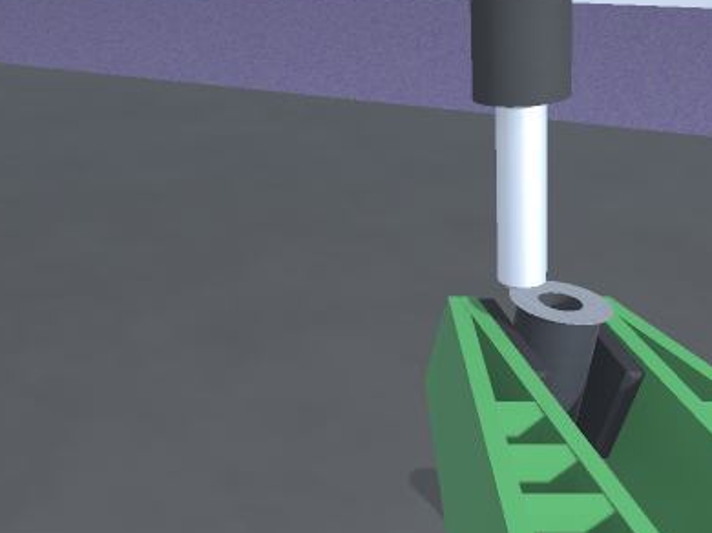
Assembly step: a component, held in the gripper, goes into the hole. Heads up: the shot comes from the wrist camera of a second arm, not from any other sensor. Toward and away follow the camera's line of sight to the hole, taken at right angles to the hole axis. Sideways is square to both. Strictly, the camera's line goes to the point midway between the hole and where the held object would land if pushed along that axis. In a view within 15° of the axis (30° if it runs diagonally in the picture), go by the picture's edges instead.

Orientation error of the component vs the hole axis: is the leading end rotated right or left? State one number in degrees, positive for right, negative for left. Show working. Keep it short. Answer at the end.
Leading end at [521, 284]
20 mm back along its center line: [520, 74]
If it were straight, that would be at [563, 76]
The difference has a component of 43.1 px left
At about 13.08 px/mm, that's 43.1 / 13.08 = 3.3 mm
Its rear end leans asin(3.3 / 20) = 9° that way, so its leading end points right
Final answer: 9
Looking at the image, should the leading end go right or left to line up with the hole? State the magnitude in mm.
right, 3.7 mm
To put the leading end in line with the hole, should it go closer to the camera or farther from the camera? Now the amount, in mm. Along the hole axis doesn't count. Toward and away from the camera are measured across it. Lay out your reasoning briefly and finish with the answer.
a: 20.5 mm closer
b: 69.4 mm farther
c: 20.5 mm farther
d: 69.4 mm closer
Leading end at [521, 284], hole at [560, 301]
Gap along the axis ≈ 10.6 mm
Pushed straight in, it lands at [502, 381]
Its miss has a component of 89.8 px closer to the camera
Scale that way ≈ 4.39 px/mm
Offset = 89.8 / 4.39 = 20.5 mm
Final answer: c
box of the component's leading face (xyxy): [505, 278, 538, 290]
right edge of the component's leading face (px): [538, 285]
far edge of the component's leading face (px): [523, 279]
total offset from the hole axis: 20.8 mm
